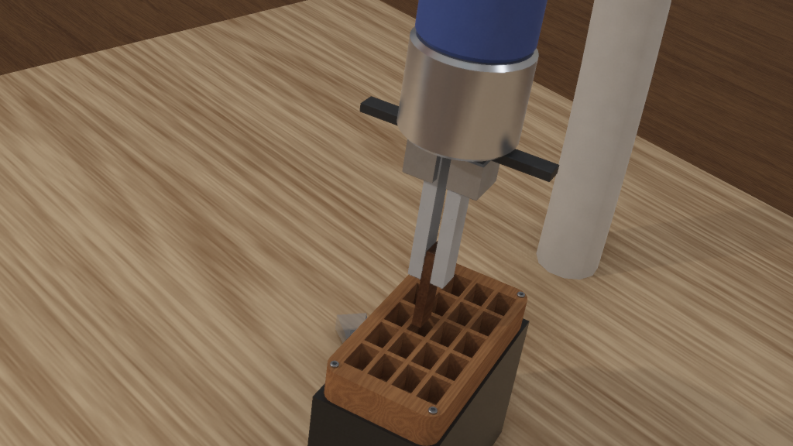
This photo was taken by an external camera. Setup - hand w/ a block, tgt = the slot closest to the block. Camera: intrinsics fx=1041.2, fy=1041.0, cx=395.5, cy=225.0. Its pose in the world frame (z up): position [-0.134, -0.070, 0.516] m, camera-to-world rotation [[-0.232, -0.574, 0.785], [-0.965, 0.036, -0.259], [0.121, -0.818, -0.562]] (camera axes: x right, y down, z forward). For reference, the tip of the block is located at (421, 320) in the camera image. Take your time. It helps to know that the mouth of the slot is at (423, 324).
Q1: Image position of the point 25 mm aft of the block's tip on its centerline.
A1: (428, 286)

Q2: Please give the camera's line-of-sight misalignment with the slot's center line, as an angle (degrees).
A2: 51°

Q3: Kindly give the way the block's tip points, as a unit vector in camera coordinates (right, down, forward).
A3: [-0.15, 0.84, 0.52]

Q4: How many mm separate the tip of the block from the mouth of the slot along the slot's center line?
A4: 1.6 mm

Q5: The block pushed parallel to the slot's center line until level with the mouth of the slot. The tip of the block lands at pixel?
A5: (420, 322)

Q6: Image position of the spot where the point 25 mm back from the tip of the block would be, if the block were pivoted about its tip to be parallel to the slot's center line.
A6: (426, 287)

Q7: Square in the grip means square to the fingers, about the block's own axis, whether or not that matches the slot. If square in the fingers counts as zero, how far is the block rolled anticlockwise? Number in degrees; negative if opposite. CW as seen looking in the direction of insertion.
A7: 0

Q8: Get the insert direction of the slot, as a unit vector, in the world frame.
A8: [0.00, 0.00, -1.00]

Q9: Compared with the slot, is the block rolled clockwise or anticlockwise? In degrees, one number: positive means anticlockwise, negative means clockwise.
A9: 0

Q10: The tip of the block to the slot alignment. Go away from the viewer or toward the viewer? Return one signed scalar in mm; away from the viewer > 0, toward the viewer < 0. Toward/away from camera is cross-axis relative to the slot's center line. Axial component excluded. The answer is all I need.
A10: -1.1

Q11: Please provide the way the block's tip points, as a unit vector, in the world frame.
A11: [-0.04, 0.04, -1.00]

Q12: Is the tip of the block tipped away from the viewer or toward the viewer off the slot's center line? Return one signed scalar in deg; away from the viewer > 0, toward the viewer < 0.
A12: -3

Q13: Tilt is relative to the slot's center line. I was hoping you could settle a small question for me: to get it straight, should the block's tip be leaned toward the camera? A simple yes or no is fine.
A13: No

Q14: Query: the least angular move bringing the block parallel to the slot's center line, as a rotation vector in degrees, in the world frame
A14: [-2, -2, 0]

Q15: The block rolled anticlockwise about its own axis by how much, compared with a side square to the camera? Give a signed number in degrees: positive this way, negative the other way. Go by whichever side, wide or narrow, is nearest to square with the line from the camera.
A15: -20

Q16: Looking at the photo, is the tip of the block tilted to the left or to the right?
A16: To the left.

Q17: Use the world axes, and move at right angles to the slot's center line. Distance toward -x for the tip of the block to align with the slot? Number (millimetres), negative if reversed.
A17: 1.6

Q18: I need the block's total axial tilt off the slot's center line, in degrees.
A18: 3°
